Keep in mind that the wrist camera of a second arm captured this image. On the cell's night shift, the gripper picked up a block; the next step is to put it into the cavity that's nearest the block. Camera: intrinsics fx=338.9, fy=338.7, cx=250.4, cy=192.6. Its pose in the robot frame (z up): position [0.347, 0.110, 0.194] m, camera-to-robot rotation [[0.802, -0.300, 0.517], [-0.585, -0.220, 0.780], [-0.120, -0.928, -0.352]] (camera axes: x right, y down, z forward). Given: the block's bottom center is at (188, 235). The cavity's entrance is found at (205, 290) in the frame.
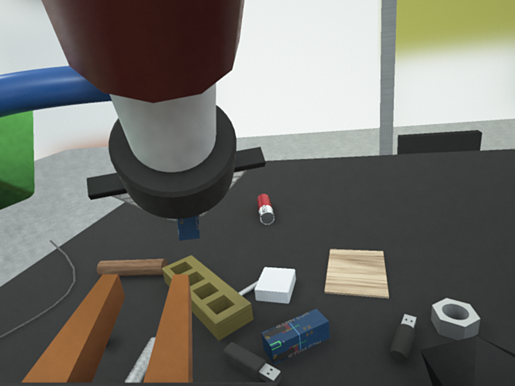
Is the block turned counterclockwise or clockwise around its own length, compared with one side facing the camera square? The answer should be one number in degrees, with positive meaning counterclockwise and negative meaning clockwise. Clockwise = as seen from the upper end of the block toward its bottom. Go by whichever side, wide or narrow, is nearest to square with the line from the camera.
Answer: 3
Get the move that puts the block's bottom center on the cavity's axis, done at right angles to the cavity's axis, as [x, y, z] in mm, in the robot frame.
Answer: [4.7, 0.1, 0.0]
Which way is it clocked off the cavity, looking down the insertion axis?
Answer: Clockwise
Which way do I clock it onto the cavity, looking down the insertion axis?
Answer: Counterclockwise
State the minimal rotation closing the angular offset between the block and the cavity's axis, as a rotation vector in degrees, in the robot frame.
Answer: [-4, -6, 0]
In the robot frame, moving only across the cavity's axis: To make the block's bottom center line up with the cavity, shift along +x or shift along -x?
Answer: +x
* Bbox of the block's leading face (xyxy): [178, 229, 199, 240]
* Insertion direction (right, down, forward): [0.12, 0.93, 0.35]
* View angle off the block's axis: 63 degrees
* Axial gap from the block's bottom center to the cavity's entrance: 0.0564 m
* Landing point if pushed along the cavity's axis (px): (200, 293)
